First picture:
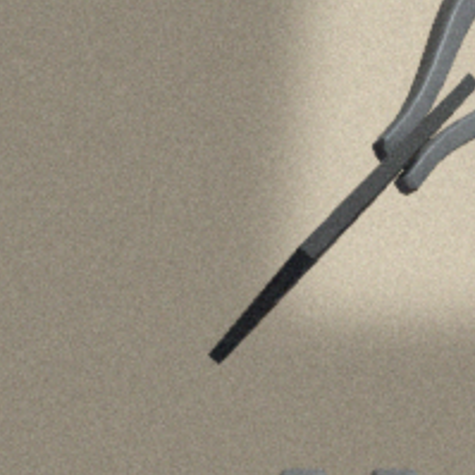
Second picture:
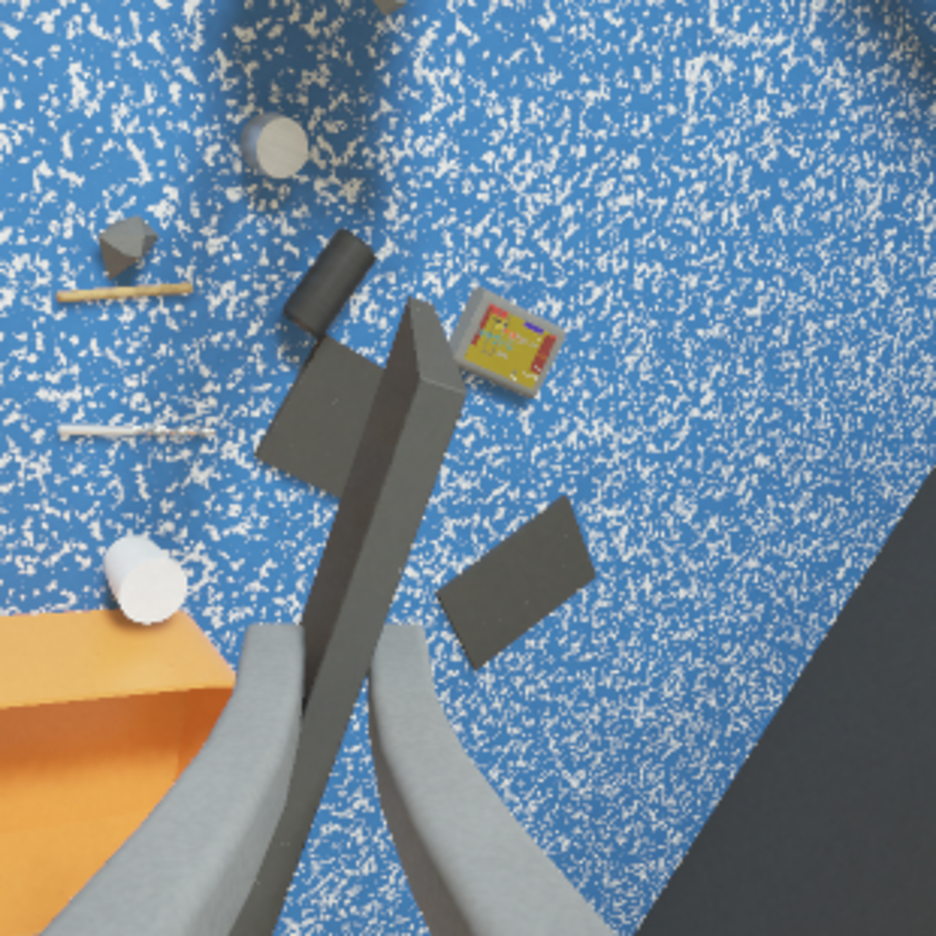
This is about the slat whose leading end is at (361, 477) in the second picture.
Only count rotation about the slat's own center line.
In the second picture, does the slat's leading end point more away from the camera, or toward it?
Away

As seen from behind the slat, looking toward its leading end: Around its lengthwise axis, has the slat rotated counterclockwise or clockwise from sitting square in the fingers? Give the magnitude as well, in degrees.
Clockwise, 18°

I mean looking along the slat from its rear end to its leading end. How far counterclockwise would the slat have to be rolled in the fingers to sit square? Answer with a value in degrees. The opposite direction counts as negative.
18
